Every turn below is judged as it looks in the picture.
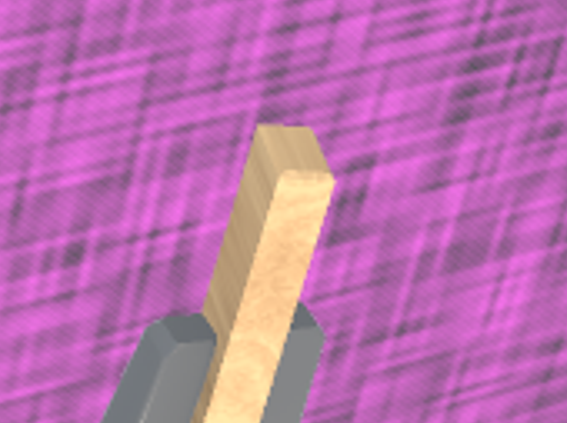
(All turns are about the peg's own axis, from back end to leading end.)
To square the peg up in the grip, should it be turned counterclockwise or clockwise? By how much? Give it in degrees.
14 deg counterclockwise
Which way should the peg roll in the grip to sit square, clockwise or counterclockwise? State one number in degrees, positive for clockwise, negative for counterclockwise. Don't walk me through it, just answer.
-14
